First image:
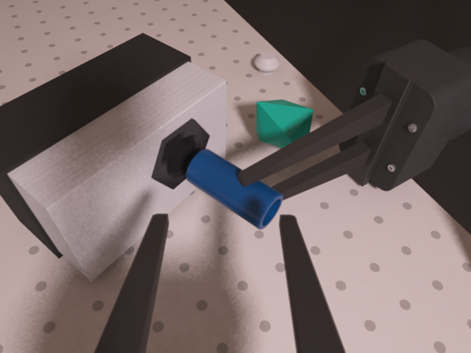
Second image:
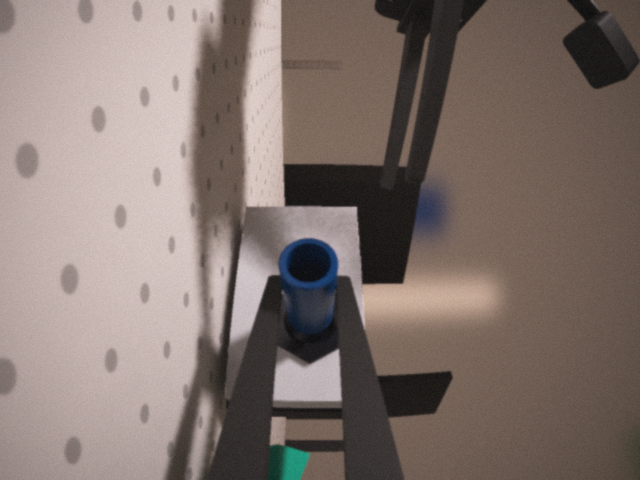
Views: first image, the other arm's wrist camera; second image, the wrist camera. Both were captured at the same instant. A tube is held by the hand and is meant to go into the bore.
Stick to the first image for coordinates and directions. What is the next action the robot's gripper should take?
It's lined up and straight, so guide it straight in.
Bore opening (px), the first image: [184, 156]
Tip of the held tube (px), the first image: [199, 165]
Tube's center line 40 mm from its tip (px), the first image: [256, 202]
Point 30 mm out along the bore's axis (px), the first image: [224, 182]
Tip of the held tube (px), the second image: [310, 312]
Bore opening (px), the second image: [310, 319]
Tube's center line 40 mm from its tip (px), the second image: [308, 274]
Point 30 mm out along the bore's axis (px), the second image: [310, 295]
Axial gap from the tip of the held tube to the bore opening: 11.2 mm
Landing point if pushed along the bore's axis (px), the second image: [310, 320]
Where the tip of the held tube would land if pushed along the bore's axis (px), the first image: [184, 156]
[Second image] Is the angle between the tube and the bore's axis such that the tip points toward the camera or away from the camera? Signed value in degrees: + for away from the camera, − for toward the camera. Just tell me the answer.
0
